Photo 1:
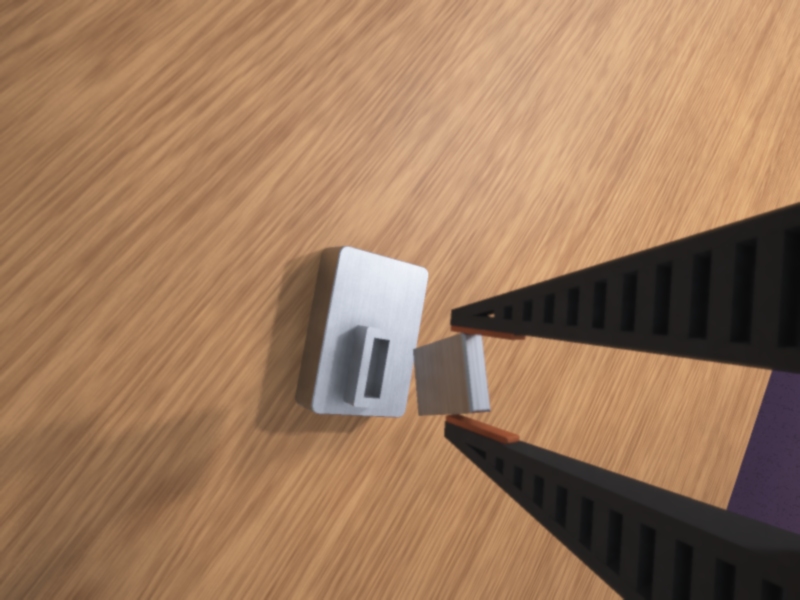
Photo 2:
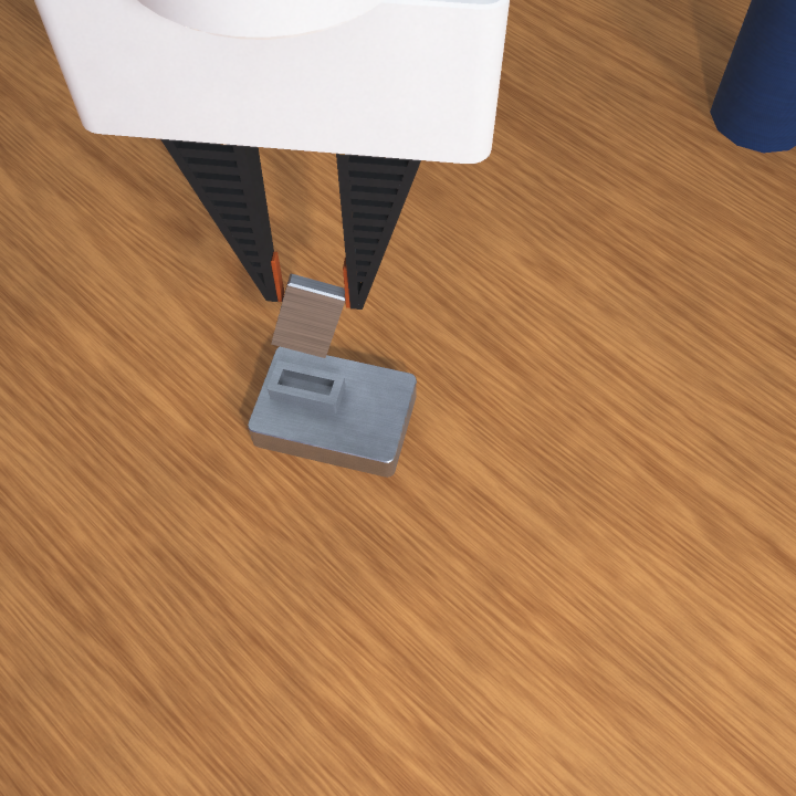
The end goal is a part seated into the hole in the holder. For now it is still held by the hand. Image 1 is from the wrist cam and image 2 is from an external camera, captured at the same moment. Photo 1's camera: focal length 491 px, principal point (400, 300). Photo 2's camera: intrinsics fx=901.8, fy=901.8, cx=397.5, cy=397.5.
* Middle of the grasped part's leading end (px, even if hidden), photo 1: (423, 381)
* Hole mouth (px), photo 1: (377, 368)
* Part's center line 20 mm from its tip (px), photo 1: (452, 376)
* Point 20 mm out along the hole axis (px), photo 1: (408, 377)
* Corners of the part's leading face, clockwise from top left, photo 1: (414, 351), (427, 351), (432, 412), (419, 413)
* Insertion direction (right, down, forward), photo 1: [-0.59, -0.05, 0.81]
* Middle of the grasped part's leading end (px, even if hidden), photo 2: (299, 346)
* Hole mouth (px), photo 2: (305, 382)
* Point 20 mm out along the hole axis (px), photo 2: (301, 357)
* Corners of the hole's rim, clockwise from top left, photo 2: (283, 369), (334, 380), (329, 395), (277, 384)
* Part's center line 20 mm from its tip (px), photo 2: (309, 312)
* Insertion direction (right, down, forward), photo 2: [0.01, 0.49, 0.87]
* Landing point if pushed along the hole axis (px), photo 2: (305, 382)
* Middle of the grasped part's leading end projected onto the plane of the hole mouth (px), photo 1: (377, 368)
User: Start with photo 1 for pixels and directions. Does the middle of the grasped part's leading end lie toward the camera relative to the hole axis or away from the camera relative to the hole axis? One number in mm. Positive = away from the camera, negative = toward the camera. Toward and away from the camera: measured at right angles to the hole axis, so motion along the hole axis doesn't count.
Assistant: 0
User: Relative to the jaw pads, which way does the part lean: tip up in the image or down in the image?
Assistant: Down
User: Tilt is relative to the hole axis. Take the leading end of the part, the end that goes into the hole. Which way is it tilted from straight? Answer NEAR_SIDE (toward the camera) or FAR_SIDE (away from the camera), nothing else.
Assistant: FAR_SIDE
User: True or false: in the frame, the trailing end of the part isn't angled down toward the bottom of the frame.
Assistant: True
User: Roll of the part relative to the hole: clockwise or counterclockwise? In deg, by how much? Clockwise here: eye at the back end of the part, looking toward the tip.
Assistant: 8° counterclockwise
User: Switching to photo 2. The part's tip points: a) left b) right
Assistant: a
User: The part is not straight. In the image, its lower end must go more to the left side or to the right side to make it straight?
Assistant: right
